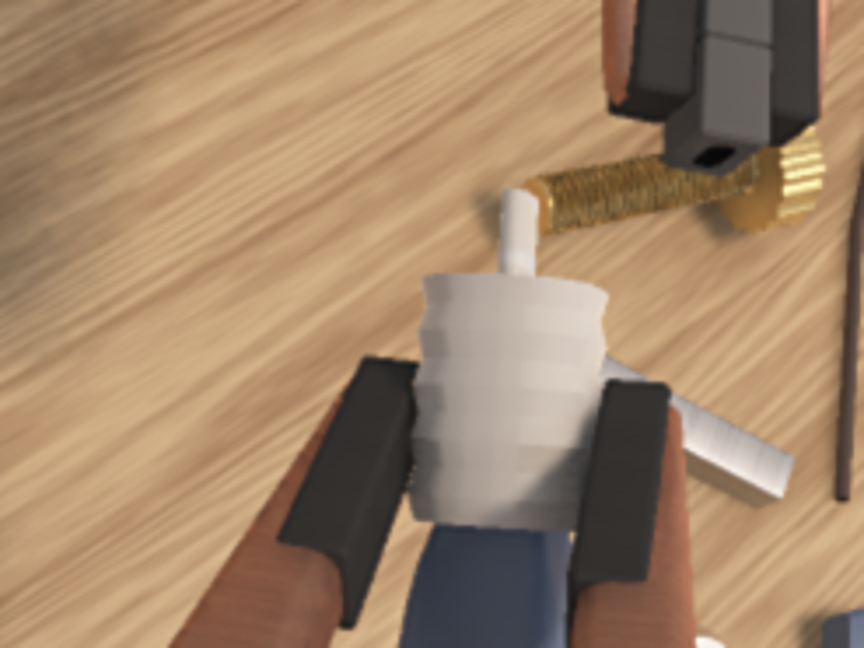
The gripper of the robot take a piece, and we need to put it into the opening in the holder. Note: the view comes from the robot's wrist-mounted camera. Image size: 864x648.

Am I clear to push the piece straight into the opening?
No. Tilt the piece's rear end 7.8 degrees toward the camera, pivoting on its tip. Twist it 31.7 degrees clockwise, as seen from its rear end. Shift the piece 17.5 mm right and 0.8 mm away from the camera. Then guide it straight in.
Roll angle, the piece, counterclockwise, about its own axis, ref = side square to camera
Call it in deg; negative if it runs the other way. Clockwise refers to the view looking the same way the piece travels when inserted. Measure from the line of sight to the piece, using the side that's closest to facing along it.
16.6
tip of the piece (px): [520, 195]
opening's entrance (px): [713, 156]
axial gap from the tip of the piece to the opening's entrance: 5.4 mm
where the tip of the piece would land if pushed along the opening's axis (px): [526, 140]
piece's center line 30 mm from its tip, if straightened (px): [492, 521]
